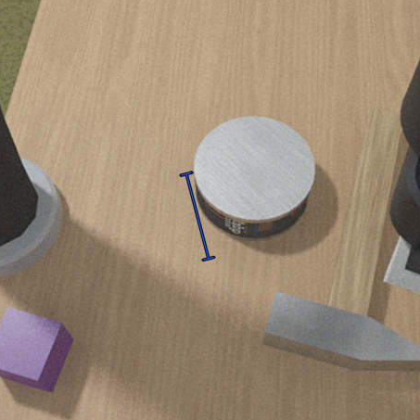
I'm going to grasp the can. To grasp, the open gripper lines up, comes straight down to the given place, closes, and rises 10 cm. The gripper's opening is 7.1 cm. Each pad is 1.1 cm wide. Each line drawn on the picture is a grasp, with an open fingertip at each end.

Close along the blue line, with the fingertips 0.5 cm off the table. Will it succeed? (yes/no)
no
